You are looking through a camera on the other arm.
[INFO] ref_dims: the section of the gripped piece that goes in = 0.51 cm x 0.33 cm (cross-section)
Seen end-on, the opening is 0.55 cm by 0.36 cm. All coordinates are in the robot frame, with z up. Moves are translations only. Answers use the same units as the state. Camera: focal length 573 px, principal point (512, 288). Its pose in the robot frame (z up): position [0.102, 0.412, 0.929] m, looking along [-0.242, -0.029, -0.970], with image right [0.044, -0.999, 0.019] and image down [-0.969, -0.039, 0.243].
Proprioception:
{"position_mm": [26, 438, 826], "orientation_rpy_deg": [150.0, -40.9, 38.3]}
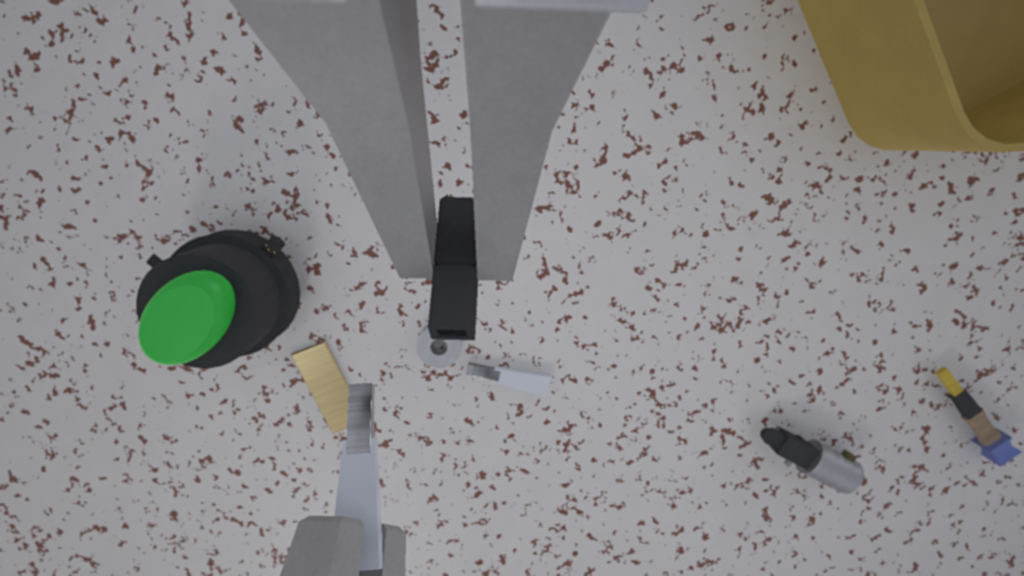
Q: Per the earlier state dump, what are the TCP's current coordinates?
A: [26, 438, 826]
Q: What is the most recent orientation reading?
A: [150.0, -40.9, 38.3]
